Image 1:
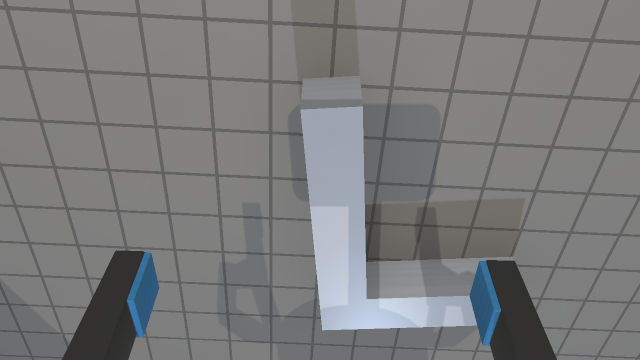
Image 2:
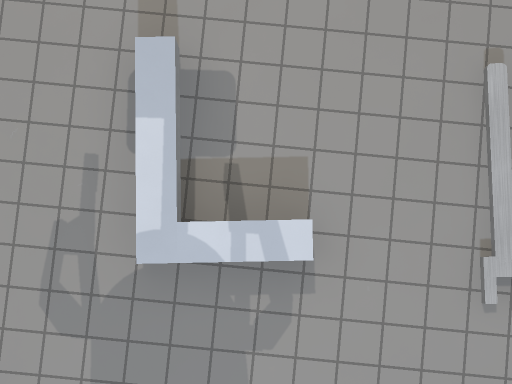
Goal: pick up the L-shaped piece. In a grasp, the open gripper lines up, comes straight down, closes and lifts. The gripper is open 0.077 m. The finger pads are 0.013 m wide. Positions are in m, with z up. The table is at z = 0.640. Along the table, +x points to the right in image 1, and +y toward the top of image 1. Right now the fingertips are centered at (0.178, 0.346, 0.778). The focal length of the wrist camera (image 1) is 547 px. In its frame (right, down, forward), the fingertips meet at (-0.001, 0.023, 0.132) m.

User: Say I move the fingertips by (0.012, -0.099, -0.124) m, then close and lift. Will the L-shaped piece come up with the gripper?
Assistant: Yes.
